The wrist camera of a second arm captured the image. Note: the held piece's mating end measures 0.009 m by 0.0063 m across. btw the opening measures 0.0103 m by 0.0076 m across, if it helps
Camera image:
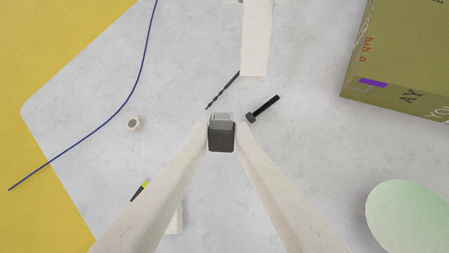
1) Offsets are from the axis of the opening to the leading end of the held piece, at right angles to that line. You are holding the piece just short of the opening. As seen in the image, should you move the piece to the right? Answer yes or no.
No

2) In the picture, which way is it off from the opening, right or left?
right

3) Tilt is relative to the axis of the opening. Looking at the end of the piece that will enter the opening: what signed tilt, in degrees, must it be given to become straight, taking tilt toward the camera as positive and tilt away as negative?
-6.2°
